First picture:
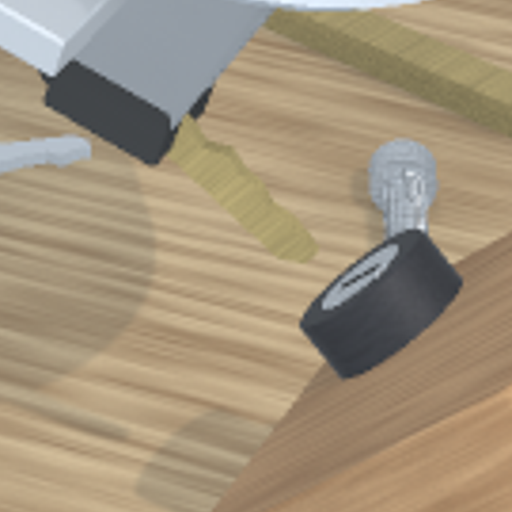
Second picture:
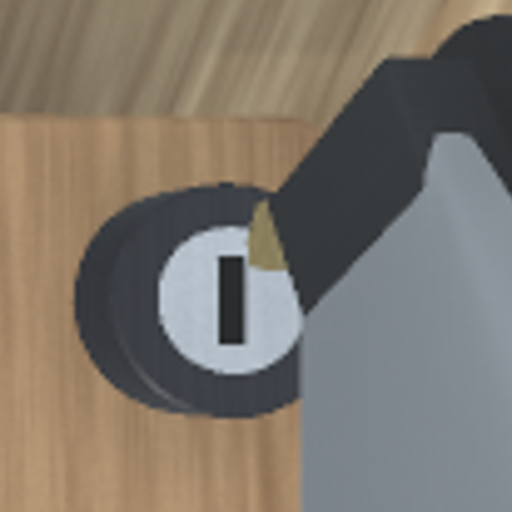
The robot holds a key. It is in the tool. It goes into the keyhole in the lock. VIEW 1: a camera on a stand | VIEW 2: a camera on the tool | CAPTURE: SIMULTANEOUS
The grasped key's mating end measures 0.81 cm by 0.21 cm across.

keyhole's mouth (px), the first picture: (360, 277)
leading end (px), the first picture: (312, 255)
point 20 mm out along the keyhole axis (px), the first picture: (274, 170)
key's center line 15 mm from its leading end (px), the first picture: (237, 185)
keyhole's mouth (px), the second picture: (231, 300)
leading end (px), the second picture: (259, 253)
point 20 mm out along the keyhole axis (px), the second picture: (346, 295)
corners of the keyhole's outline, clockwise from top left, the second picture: (217, 255), (244, 255), (246, 345), (219, 345)
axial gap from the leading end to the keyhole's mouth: 6 mm
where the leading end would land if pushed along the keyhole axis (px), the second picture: (227, 256)
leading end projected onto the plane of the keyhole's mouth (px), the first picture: (339, 289)
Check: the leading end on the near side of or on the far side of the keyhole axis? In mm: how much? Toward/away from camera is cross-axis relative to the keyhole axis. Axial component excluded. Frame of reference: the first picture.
2 mm to the far side
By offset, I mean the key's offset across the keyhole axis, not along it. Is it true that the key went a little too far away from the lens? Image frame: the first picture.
Yes
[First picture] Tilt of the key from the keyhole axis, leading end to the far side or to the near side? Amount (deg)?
1° to the far side
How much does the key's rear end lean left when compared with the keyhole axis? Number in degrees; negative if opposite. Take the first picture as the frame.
+8
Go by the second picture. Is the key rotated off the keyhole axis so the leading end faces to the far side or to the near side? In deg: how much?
5° to the far side
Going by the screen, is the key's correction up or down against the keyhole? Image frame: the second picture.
The correction is down on the screen.
